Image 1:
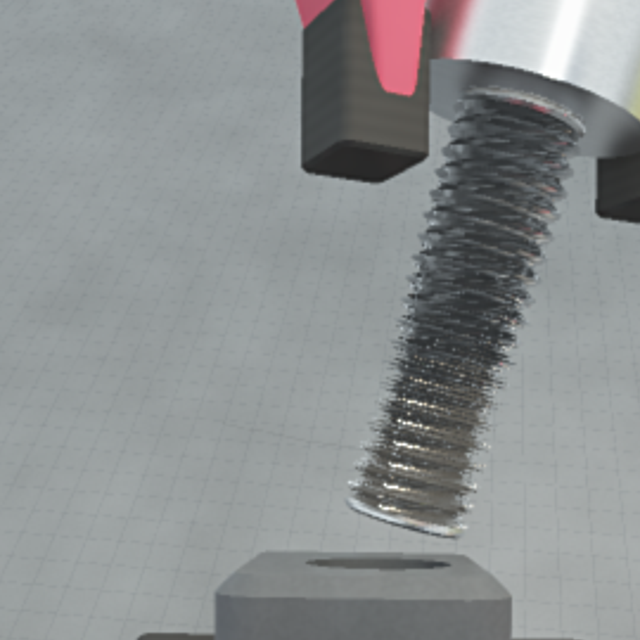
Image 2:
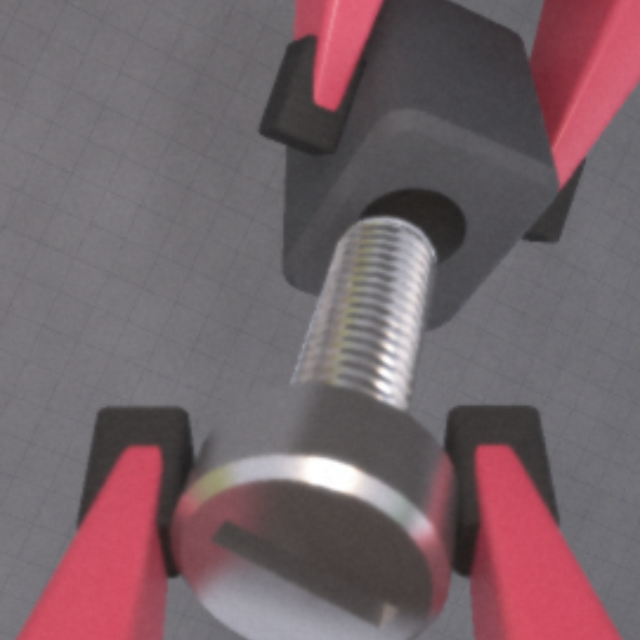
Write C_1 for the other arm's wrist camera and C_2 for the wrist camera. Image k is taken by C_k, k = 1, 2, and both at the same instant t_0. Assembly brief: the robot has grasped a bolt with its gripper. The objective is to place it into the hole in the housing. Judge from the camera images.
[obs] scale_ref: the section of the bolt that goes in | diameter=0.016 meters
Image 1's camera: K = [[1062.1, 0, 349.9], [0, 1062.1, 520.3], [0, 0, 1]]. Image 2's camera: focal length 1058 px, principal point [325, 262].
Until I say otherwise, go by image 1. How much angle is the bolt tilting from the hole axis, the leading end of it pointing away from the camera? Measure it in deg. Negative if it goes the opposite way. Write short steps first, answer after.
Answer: If it were straight, the bolt would be seen about 88° from end-on
It's seen about 84° from end-on
Its rear end leans 88 - 84 = 4° towards the camera, so its leading end points away from the camera
Answer: 4
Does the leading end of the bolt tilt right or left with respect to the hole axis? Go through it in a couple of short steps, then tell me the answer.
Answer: Leading end at [403, 520]
50 mm back along its center line: [521, 113]
If it were straight, that would be at [409, 108]
The difference has a component of 109.8 px right
At about 8.42 px/mm, that's 109.8 / 8.42 = 13.0 mm
Its rear end leans asin(13.0 / 50) = 15° that way, so its leading end points left
Answer: Left
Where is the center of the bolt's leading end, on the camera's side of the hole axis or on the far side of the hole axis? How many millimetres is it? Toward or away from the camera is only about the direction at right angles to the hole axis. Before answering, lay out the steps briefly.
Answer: Image 1: leading end at [403, 520], hole at [378, 563]
Image 2: leading end at [387, 258], hole at [410, 231]
Let g be the gap along the axis, d the offset away from image 1's camera, and s the offset to the right in image 1
s ≈ 3.0 mm
In image 1 it looks 5.3 mm out along the axis: 1.0 g + 0.08 d = 5.3
In image 2 it looks -4.0 mm across the axis (right is positive): -0.58 d - 0.81 s = -4.0
Solving: g = 5.1 mm, d = 2.7 mm
Answer: 2.7 mm to the far side
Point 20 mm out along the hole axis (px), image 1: [380, 397]
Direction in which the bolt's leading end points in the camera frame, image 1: [-0.27, 0.95, 0.12]
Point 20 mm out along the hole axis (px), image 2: [419, 324]
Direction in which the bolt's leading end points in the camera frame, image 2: [0.19, -0.53, 0.83]
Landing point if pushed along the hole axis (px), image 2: [385, 235]
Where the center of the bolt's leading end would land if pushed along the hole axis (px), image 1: [402, 562]
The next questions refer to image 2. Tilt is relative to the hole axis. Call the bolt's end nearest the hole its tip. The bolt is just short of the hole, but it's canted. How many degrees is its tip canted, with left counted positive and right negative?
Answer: -10°
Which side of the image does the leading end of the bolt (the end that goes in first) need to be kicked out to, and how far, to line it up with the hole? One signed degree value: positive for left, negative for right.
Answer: 10°
